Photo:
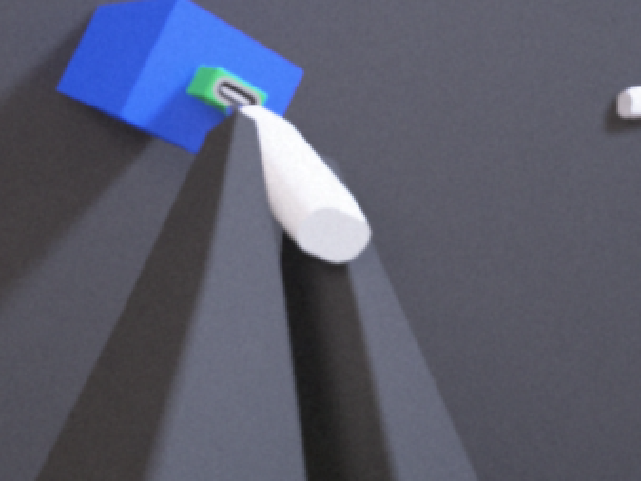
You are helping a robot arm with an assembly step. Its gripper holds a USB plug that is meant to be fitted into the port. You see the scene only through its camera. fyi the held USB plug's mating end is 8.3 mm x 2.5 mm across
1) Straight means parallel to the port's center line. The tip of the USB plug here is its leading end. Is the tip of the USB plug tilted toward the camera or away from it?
away
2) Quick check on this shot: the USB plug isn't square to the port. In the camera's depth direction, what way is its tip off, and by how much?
Away from the camera, 1.8°
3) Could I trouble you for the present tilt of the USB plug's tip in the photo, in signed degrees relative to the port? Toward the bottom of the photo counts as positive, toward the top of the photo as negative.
-19.3°
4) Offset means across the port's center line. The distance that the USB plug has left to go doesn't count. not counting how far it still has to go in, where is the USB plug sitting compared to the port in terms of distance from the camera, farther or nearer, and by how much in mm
nearer, 2.3 mm
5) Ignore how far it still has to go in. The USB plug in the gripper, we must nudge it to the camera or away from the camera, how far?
Away from the camera, 2.3 mm.
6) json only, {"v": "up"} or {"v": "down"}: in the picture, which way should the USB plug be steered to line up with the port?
{"v": "up"}
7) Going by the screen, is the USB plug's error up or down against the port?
The error is down on the screen.
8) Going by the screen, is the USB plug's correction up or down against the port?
The correction is up on the screen.
